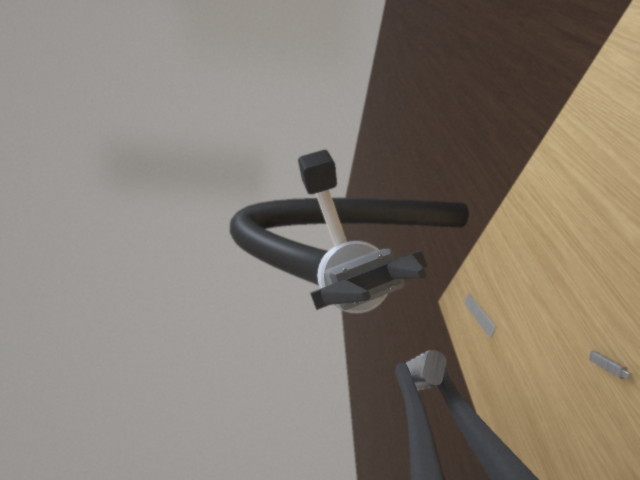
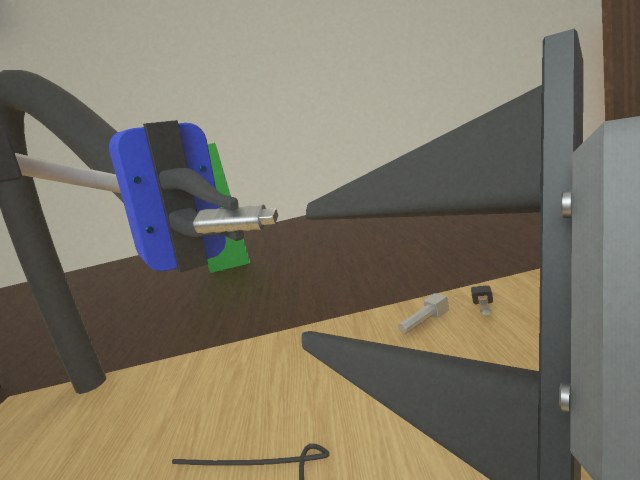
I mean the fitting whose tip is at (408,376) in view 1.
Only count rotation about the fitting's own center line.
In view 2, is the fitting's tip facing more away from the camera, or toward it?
Toward

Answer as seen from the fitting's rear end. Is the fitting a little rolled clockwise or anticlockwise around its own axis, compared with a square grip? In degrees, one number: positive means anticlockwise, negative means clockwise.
-23
